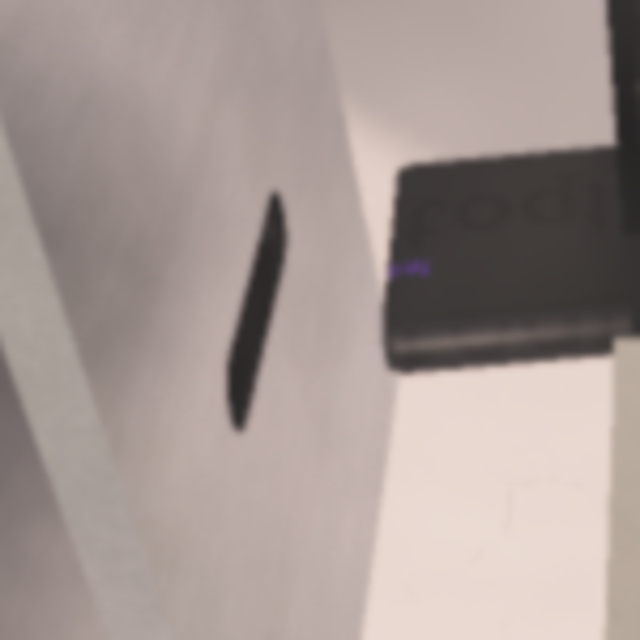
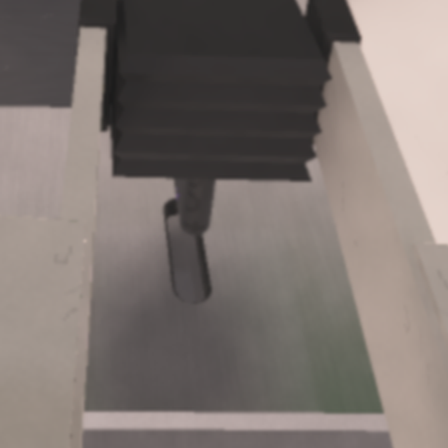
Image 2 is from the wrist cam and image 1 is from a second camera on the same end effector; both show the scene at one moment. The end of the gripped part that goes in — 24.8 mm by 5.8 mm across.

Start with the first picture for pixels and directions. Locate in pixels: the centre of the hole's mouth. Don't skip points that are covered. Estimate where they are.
(258, 304)
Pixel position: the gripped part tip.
(393, 264)
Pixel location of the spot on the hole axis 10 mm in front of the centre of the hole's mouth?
(374, 297)
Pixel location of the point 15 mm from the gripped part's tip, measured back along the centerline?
(565, 249)
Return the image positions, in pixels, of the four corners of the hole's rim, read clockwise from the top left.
(275, 185), (288, 238), (240, 439), (224, 382)
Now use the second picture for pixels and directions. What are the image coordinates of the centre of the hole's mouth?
(186, 246)
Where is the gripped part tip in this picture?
(188, 190)
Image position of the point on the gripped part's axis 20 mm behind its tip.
(197, 110)
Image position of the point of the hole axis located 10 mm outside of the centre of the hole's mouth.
(190, 210)
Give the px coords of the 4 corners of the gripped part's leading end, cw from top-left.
(169, 151), (195, 152), (210, 234), (181, 234)
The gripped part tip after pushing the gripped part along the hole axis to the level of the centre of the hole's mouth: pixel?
(183, 231)
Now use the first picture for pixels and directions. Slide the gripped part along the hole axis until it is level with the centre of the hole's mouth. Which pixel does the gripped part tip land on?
(266, 273)
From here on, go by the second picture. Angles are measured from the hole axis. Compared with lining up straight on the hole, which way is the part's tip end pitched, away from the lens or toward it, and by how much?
Toward the lens, 3°
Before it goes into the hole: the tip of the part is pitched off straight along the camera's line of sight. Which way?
Toward the lens
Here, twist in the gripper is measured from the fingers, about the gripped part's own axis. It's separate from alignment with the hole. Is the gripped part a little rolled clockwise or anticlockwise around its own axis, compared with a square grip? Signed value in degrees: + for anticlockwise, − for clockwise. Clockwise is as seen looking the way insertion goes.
3
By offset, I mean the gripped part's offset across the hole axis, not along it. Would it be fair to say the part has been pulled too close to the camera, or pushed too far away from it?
pushed
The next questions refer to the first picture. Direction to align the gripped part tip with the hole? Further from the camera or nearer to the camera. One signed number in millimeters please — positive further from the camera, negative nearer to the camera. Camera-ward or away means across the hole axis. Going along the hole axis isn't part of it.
-3
